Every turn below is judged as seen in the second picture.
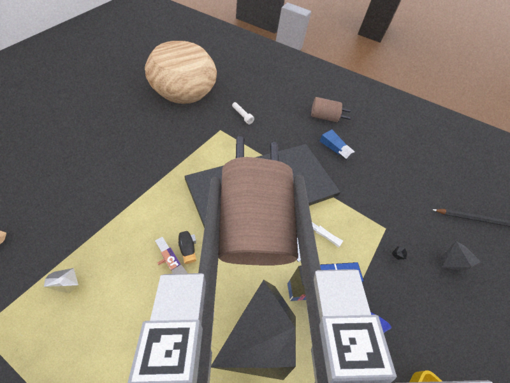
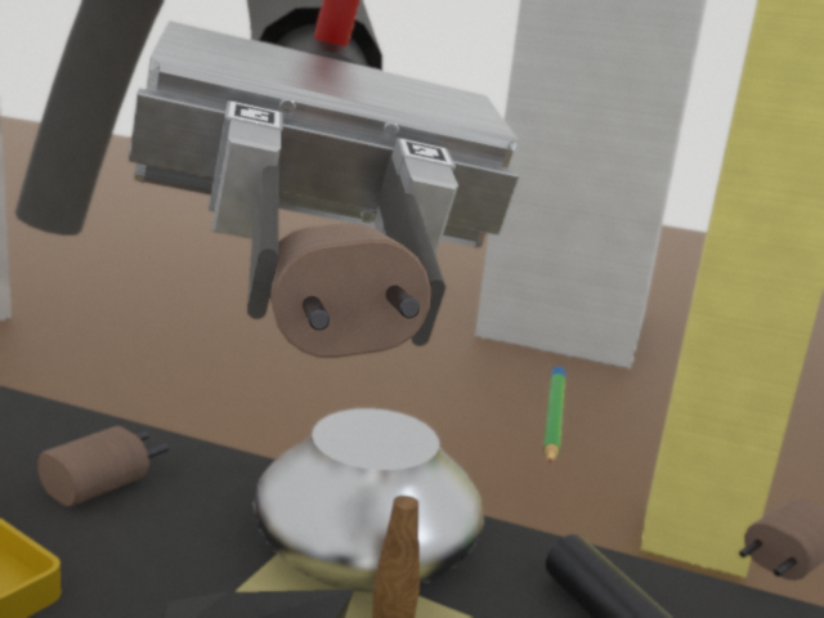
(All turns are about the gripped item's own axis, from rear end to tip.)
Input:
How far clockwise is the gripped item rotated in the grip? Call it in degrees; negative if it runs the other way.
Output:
-17.4
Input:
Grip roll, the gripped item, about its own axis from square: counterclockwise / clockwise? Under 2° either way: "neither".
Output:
Counterclockwise
